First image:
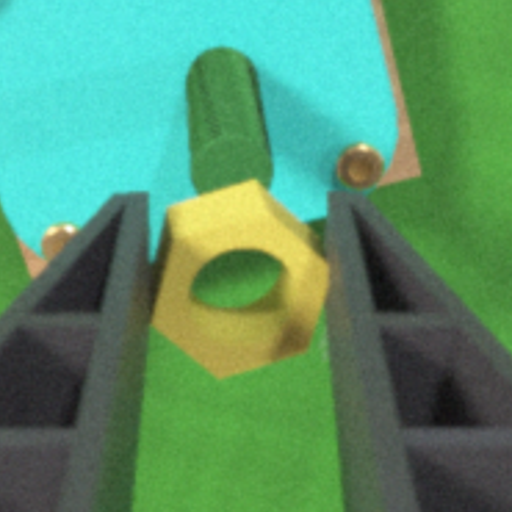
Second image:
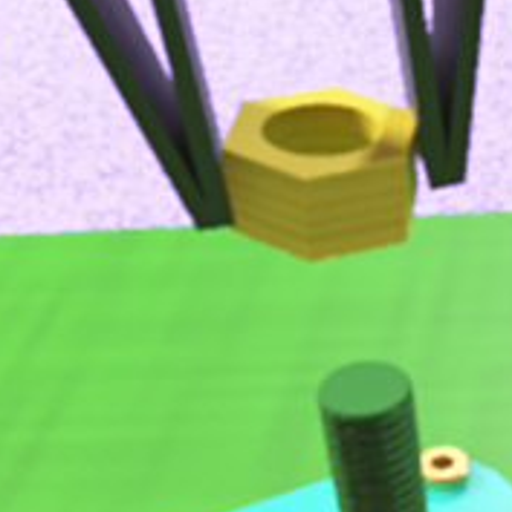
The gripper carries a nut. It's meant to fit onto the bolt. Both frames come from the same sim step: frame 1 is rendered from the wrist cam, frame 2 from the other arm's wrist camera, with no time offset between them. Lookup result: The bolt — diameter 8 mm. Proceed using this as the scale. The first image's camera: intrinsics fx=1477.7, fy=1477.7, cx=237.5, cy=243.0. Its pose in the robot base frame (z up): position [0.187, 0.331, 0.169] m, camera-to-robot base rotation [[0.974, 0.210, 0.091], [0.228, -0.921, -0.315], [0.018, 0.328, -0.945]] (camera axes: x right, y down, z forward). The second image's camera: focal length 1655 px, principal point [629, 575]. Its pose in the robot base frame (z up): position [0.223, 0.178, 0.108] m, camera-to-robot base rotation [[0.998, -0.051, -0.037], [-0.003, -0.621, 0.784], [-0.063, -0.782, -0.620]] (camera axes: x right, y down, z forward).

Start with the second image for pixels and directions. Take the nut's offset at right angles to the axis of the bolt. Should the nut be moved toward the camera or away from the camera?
away from the camera
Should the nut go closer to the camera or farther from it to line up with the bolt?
Farther
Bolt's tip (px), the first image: [232, 175]
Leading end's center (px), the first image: [231, 261]
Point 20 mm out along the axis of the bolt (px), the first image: [243, 270]
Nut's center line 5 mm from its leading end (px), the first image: [239, 287]
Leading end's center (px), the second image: [326, 213]
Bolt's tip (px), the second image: [364, 386]
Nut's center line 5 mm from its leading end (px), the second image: [322, 152]
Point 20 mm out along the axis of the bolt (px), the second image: [330, 168]
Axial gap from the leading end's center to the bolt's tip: 17 mm
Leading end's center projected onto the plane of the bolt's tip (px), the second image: [355, 393]
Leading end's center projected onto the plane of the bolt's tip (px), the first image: [223, 182]
